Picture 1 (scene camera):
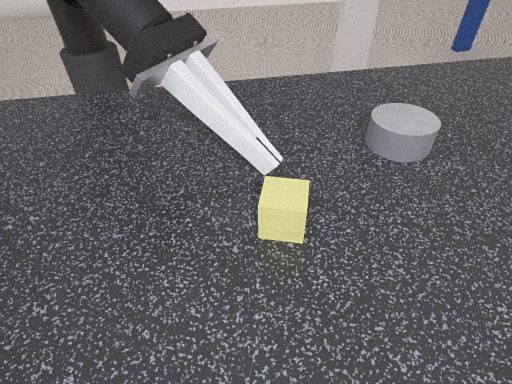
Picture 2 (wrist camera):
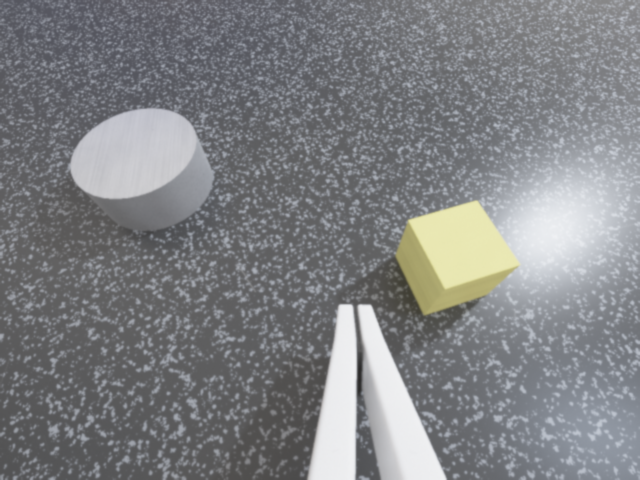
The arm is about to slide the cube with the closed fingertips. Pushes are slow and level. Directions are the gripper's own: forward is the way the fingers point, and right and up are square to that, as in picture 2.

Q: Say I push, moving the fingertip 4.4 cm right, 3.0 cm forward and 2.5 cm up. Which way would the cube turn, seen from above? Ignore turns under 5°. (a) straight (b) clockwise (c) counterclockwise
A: b
